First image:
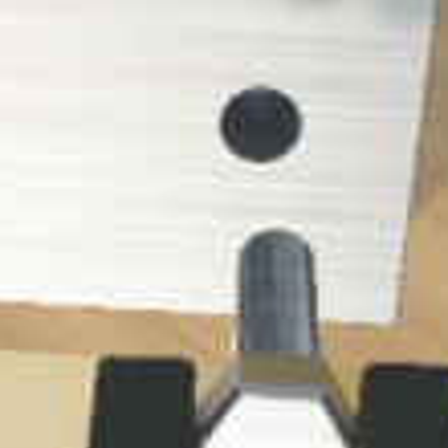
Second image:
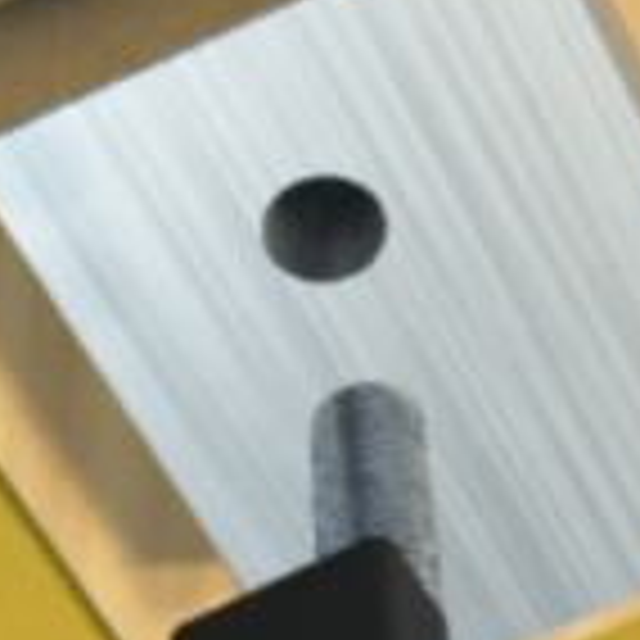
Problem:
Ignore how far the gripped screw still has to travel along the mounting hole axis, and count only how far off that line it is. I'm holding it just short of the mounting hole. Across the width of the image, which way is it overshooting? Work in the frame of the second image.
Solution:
To the right.

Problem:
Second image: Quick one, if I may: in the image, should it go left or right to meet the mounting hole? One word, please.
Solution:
left

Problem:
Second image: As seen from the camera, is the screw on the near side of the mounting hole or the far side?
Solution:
near

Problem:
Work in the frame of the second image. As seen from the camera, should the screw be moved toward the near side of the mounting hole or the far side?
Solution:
far

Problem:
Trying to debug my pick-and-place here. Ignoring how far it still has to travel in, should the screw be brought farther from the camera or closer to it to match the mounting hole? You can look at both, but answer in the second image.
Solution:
Farther
